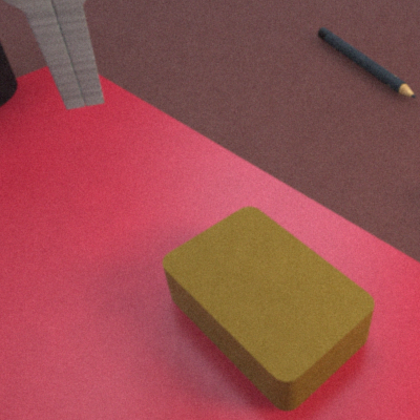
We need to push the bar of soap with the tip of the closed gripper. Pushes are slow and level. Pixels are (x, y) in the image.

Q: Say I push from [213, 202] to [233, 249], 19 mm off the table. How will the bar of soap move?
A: It slides along with almost no turn.
